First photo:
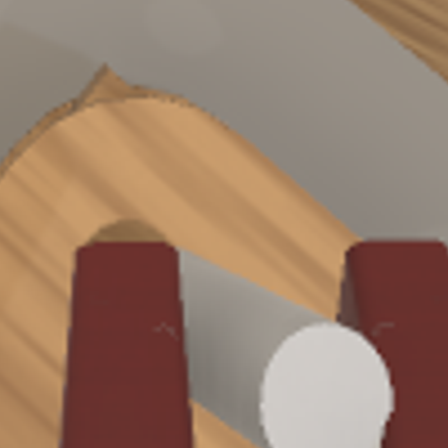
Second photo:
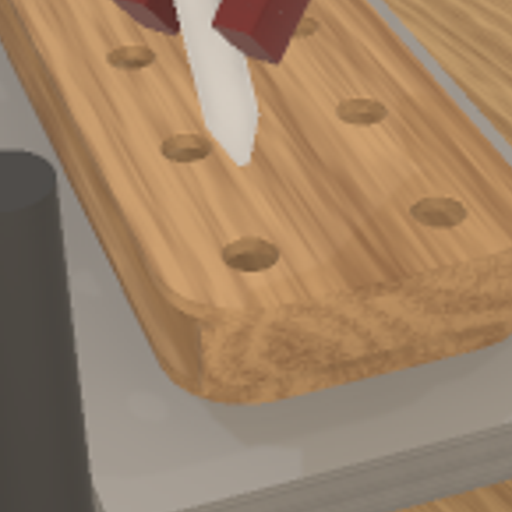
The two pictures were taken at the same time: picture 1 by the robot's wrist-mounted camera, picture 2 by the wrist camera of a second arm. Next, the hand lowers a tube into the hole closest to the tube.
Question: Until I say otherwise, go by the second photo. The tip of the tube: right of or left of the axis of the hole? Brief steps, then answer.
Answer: Tip at (243, 162), hole at (250, 253)
Gap along the axis ≈ 19.5 mm
Pushed straight in, it lands at (244, 260)
Its miss has a component of 5.9 px left
Scale that way ≈ 6.03 px/mm
Offset = 5.9 / 6.03 = 1.0 mm
Answer: Left
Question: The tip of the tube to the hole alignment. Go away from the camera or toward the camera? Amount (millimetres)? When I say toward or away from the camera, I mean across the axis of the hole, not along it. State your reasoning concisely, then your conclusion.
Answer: Tip at (243, 162), hole at (250, 253)
Gap along the axis ≈ 19.5 mm
Pushed straight in, it lands at (244, 260)
Its miss has a component of 6.5 px toward the camera
Scale that way ≈ 3.63 px/mm
Offset = 6.5 / 3.63 = 1.8 mm
Answer: 1.8 mm away
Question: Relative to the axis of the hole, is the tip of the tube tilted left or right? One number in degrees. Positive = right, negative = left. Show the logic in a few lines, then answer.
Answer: Tip at (243, 162)
20 mm back along its center line: (214, 48)
If it were straight, that would be at (241, 53)
The difference has a component of 26.5 px left
At about 6.55 px/mm, that's 26.5 / 6.55 = 4.0 mm
Its rear end leans asin(4.0 / 20) = 12° that way, so its tip points right
Answer: 12
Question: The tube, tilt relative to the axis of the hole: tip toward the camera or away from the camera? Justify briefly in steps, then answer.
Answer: If it were straight, the tube would be seen about 56° from end-on
It's seen about 65° from end-on
Its rear end leans 65 - 56 = 9° away from the camera, so its tip points toward the camera
Answer: Toward
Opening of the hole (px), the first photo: (127, 279)
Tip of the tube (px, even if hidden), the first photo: (138, 290)
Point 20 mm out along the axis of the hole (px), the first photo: (140, 319)
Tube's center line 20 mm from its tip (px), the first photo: (223, 341)
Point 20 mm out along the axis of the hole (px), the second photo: (249, 153)
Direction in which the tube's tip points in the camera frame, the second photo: [0.21, 0.86, 0.47]
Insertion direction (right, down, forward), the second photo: [0.01, 0.80, 0.59]
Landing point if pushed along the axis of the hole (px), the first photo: (126, 254)
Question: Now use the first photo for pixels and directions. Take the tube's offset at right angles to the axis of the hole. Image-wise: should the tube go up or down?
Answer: Down
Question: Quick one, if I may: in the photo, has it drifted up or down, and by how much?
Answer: Up, 2.0 mm
